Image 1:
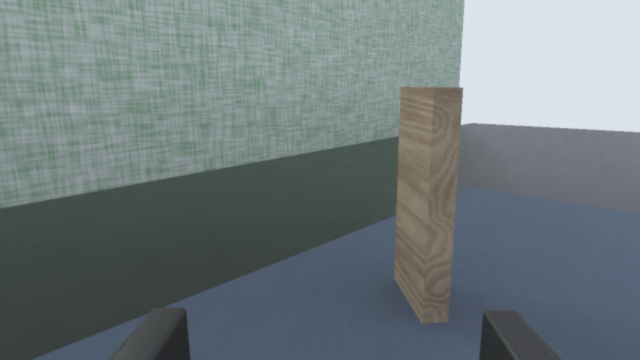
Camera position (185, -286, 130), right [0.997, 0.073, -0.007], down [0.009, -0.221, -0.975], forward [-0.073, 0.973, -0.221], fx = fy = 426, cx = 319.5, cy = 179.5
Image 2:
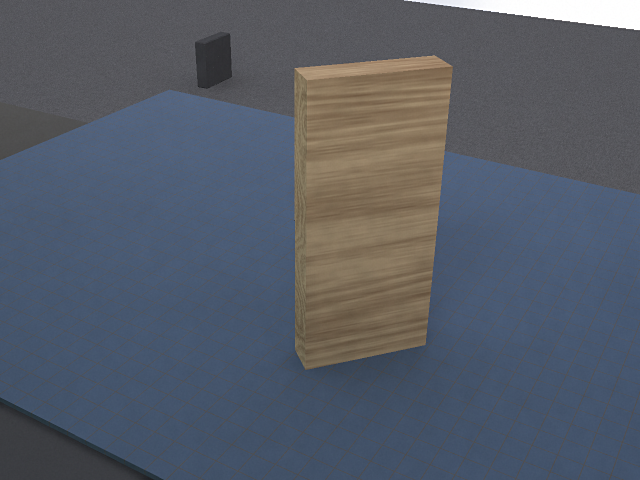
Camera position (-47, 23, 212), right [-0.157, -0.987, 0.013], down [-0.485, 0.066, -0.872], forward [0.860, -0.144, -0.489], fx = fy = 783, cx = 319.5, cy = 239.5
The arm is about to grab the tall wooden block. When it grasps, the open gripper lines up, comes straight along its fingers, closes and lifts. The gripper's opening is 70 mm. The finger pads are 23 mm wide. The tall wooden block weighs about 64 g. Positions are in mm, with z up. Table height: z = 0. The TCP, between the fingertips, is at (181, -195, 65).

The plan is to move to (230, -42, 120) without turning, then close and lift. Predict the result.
It's held firmly, and lifts cleanly.
